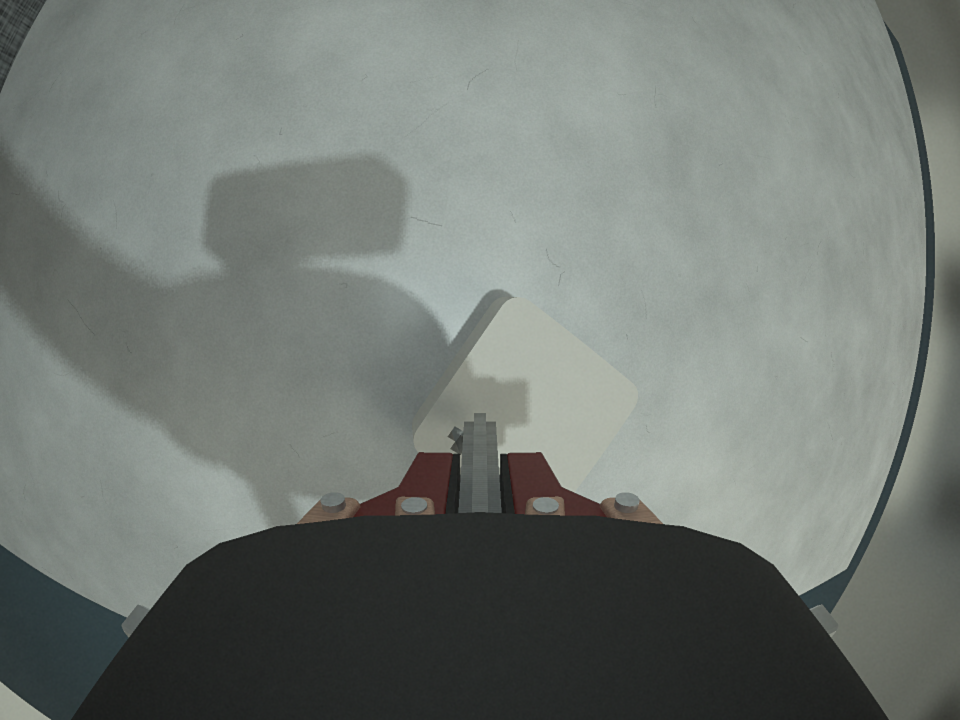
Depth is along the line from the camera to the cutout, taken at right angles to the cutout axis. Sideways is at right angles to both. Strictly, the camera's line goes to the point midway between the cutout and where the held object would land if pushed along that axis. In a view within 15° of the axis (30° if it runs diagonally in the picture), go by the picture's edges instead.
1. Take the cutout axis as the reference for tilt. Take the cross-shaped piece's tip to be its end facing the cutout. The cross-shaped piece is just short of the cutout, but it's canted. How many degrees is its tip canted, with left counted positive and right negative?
-16°

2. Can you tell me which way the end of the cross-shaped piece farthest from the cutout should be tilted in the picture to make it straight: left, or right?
Right

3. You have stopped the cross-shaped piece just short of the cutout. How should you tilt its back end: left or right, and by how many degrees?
Right, 16°

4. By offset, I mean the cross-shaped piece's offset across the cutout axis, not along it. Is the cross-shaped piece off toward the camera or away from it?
toward

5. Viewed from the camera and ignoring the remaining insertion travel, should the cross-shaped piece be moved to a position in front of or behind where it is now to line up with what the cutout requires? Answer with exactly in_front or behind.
behind

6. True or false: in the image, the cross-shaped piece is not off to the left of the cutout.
True

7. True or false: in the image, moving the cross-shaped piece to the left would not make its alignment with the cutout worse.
True

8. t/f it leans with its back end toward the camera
false

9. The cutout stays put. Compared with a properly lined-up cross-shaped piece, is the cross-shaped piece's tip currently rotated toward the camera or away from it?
The tip is rotated 8° toward the camera.

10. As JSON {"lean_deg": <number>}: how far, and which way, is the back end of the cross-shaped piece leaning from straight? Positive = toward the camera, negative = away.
{"lean_deg": -8}
